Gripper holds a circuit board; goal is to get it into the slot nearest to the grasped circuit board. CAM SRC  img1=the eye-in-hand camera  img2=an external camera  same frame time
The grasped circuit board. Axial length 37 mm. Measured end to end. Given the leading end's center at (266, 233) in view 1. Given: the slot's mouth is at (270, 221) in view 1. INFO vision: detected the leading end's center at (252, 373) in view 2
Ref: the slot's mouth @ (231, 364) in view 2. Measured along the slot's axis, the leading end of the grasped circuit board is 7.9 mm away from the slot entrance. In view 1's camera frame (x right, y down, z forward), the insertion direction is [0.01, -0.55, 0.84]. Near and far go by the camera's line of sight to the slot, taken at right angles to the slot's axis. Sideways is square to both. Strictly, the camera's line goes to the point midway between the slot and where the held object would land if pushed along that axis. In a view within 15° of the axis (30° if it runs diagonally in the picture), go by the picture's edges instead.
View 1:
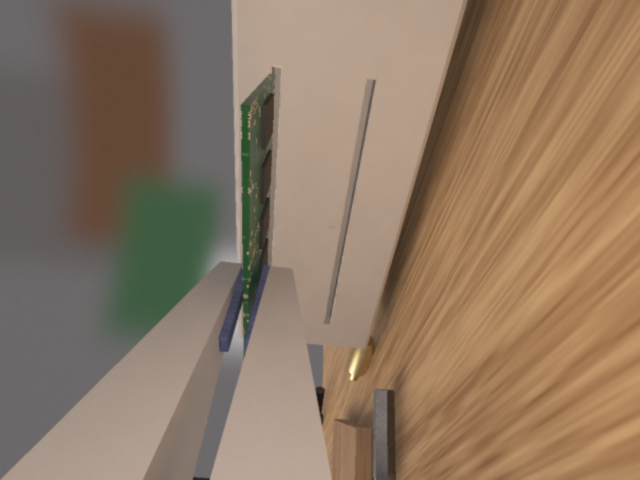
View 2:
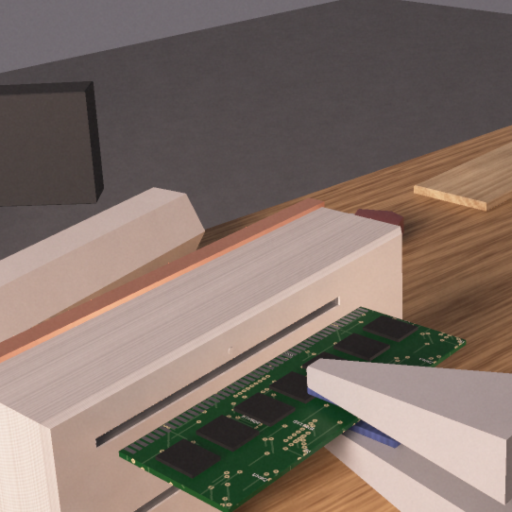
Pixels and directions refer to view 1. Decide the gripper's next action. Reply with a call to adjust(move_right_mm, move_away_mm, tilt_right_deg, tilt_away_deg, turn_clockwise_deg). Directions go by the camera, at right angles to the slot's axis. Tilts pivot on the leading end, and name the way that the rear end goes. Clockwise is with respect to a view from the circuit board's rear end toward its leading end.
adjust(0.0, -0.1, 0, 0, 0)
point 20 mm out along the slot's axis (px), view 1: (261, 253)
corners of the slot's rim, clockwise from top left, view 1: (271, 73), (280, 74), (268, 316), (263, 316)
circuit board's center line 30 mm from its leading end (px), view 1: (250, 293)
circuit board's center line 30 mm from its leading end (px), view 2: (340, 408)
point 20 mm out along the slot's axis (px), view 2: (286, 386)
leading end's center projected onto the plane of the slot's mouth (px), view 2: (231, 364)
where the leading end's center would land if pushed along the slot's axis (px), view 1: (270, 221)
